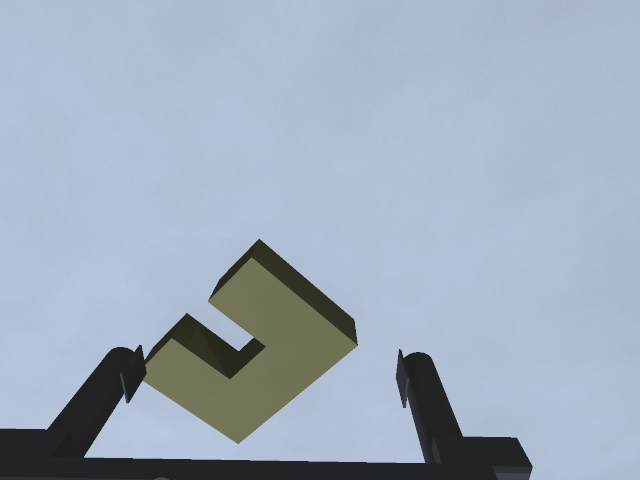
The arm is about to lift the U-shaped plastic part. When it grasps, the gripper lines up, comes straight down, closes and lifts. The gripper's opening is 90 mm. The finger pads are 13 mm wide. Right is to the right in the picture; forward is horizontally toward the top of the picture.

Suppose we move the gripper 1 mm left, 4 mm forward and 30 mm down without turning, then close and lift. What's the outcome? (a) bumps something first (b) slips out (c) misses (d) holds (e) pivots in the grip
d

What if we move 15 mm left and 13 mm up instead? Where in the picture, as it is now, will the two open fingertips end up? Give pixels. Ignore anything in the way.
(81, 384) and (357, 389)
